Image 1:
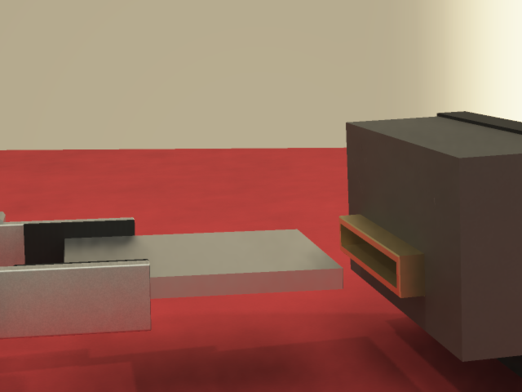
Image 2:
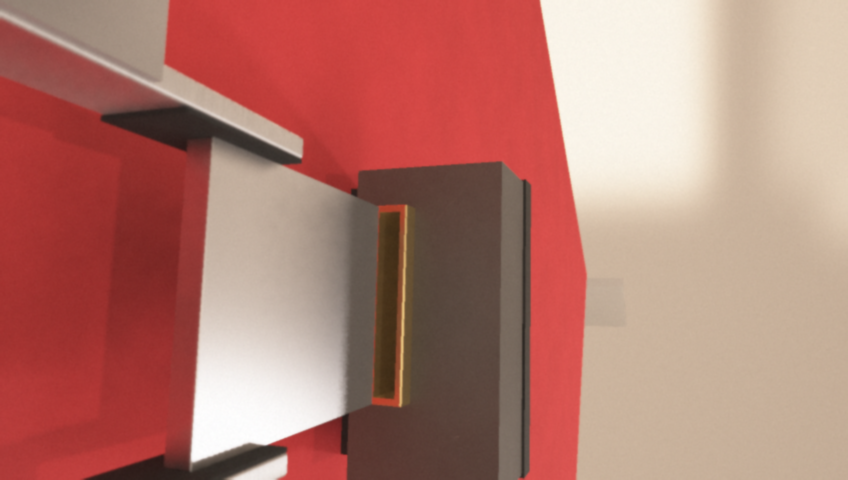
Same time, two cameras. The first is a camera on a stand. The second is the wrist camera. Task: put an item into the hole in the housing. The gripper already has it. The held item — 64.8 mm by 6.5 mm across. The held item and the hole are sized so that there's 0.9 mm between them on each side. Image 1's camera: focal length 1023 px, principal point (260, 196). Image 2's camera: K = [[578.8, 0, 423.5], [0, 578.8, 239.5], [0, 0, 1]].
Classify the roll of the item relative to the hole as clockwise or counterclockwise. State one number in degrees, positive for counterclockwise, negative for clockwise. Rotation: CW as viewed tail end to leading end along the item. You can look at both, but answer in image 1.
0
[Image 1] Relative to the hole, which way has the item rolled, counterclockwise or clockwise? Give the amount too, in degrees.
0°
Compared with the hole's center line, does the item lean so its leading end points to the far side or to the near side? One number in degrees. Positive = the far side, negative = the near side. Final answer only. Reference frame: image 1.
1
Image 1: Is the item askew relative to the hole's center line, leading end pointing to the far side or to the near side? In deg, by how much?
far side, 1°
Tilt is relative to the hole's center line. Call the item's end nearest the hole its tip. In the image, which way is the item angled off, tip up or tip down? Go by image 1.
Tip down
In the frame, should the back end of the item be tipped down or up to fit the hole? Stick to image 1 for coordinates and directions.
down
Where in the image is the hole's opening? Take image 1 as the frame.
(366, 253)
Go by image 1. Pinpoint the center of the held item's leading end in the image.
(318, 256)
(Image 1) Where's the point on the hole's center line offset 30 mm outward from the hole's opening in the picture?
(279, 260)
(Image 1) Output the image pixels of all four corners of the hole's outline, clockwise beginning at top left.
(340, 223), (396, 262), (396, 288), (341, 245)
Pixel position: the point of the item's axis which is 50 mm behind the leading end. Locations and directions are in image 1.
(170, 263)
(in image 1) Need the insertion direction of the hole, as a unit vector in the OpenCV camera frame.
[0.98, -0.08, 0.17]
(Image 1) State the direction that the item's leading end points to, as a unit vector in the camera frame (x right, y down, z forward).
[0.98, -0.03, 0.18]
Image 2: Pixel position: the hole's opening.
(386, 303)
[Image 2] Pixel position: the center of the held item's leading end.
(366, 303)
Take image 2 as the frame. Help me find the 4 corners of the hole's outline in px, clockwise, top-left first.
(379, 212), (400, 211), (394, 399), (373, 397)
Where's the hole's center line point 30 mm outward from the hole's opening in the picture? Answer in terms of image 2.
(346, 302)
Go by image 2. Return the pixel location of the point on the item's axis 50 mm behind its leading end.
(284, 301)
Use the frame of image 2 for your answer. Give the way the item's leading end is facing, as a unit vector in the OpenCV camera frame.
[0.32, 0.11, 0.94]
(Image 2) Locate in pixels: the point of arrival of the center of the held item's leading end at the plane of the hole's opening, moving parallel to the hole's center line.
(387, 303)
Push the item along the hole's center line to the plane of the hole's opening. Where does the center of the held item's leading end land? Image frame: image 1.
(366, 252)
